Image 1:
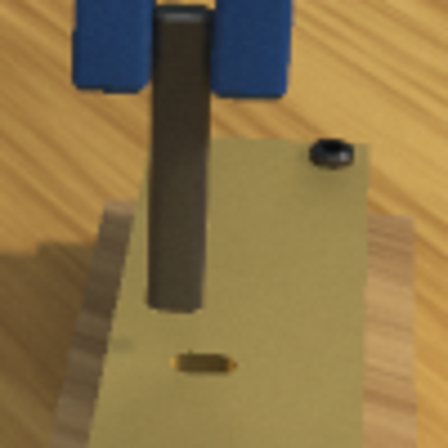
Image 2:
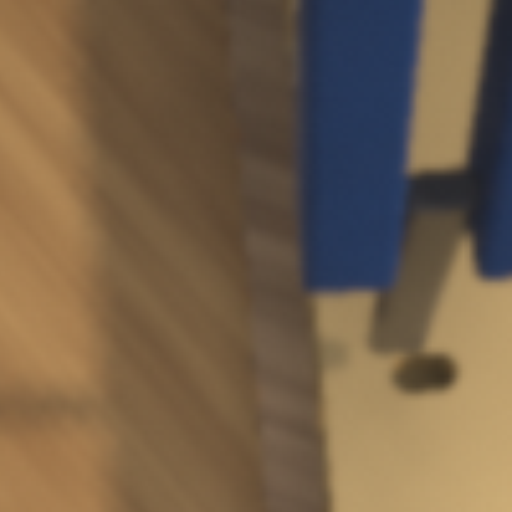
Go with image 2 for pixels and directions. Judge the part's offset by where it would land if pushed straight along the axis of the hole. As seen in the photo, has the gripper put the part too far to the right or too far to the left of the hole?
It has put it too far to the left.
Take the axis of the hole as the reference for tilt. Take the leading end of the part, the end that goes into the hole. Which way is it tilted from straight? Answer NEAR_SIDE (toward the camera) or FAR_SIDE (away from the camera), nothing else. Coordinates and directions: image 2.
FAR_SIDE
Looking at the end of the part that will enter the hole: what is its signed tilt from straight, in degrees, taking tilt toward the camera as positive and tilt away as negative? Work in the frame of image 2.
-2°
